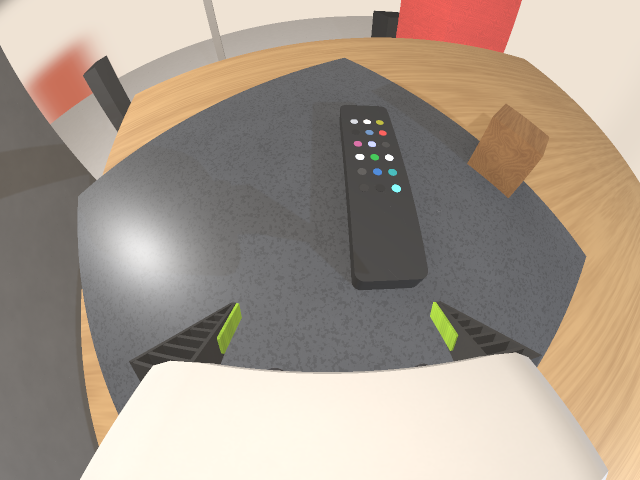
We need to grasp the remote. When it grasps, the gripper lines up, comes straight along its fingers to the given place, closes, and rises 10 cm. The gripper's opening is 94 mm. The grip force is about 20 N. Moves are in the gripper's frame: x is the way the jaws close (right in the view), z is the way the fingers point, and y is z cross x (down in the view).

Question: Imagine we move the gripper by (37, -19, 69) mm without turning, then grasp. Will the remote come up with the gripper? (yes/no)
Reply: yes
